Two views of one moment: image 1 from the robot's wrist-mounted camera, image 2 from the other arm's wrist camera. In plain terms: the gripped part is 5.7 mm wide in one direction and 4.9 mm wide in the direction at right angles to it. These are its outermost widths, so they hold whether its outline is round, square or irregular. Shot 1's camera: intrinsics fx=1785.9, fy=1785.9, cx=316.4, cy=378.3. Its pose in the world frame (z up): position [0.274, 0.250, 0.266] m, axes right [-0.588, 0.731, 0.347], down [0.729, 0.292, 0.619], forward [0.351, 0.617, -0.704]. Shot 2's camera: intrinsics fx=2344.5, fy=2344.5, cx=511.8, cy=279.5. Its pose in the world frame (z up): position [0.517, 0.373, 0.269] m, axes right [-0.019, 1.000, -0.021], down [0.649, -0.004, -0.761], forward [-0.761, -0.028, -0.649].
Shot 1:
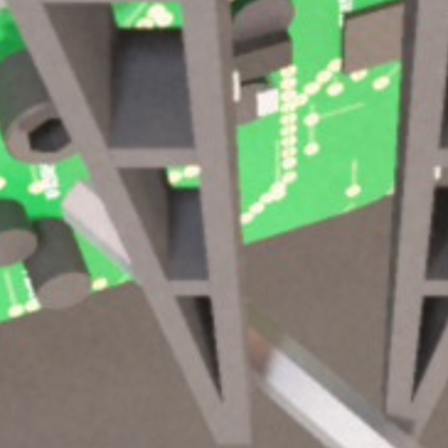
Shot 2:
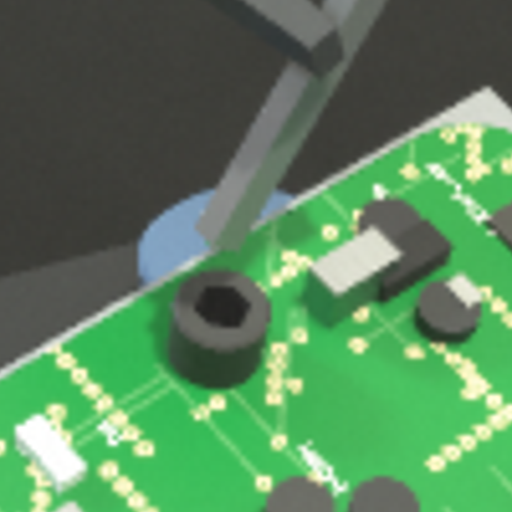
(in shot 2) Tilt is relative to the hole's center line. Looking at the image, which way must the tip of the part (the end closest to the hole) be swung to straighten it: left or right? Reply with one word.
right
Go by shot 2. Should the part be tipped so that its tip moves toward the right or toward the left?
Its tip should move toward the right.
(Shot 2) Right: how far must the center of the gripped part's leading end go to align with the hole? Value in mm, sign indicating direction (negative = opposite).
2
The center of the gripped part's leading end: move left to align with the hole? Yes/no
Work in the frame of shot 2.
no
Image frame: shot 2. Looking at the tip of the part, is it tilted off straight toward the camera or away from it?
Toward
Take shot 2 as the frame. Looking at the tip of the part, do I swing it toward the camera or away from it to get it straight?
Away
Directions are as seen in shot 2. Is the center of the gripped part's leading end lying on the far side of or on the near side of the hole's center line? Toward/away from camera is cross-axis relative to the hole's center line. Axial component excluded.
far side
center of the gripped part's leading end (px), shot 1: (78, 195)
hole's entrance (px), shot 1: (53, 135)
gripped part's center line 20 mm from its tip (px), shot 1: (220, 315)
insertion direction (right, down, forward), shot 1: [-0.36, -0.81, 0.45]
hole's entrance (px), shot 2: (222, 306)
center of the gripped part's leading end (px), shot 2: (218, 236)
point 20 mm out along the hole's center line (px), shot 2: (243, 187)
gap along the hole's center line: 10 mm
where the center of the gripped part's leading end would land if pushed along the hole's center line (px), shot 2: (208, 292)
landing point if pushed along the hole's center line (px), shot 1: (50, 122)
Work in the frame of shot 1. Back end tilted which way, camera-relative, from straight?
Away from the camera.
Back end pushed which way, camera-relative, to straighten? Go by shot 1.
Toward the camera.
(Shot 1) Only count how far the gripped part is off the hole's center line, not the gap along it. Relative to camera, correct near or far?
Far
